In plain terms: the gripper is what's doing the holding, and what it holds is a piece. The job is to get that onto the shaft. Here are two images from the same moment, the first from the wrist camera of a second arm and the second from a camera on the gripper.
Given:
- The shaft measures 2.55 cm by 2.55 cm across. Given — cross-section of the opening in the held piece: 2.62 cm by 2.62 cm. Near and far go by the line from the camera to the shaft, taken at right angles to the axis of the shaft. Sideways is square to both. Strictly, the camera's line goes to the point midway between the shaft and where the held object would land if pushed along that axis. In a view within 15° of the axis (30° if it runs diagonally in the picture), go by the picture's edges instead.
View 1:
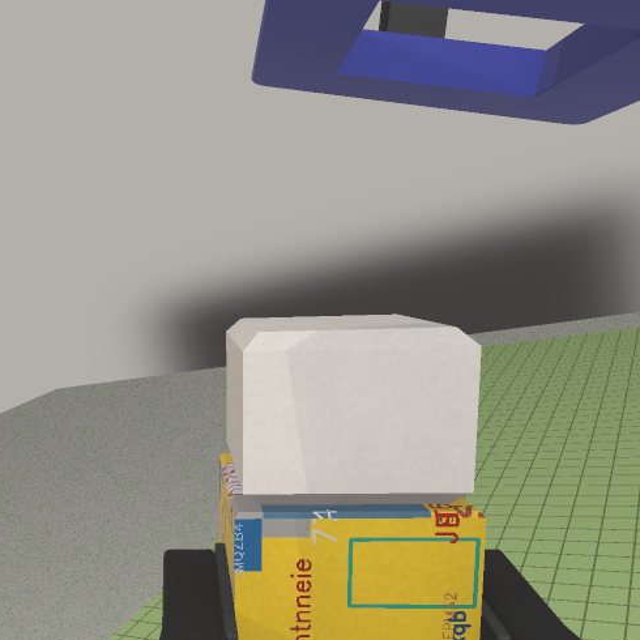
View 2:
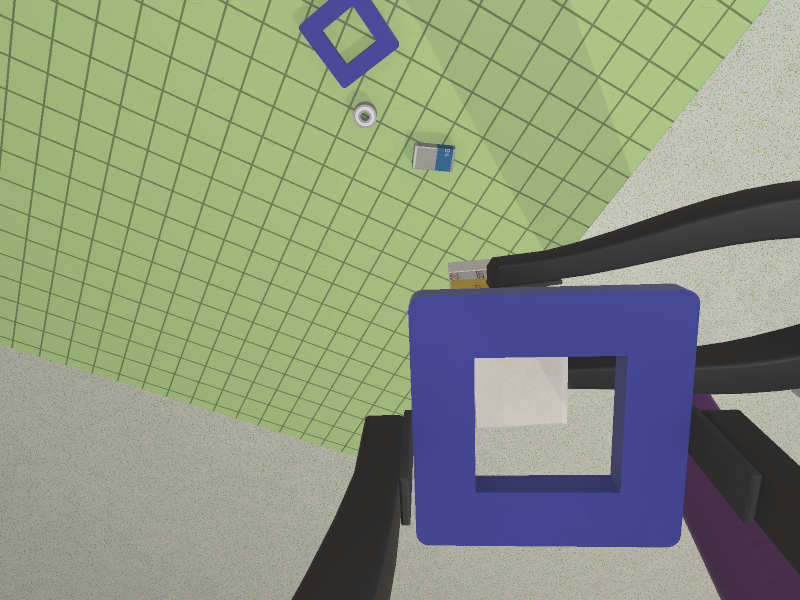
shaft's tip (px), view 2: [517, 389]
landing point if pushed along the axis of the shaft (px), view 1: [455, 319]
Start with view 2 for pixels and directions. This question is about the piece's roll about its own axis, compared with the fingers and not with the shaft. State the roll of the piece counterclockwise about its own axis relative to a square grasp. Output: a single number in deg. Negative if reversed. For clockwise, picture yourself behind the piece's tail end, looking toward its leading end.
0
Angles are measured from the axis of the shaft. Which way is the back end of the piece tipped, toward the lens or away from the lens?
Toward the lens
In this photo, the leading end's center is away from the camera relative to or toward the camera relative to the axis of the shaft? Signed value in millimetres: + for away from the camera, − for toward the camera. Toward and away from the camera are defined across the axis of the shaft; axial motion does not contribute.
-14
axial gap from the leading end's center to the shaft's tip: 31 mm
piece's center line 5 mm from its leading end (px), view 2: [547, 424]
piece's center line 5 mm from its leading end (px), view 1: [477, 10]
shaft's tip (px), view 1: [335, 322]
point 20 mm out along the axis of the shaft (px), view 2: [532, 439]
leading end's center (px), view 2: [542, 412]
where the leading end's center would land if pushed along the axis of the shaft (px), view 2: [516, 337]
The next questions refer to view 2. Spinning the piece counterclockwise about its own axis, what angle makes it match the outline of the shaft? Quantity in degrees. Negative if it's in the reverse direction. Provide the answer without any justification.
+3
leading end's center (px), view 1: [467, 55]
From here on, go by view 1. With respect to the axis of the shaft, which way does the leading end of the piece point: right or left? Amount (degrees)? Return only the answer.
10 degrees left
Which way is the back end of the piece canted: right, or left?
It's canted right.
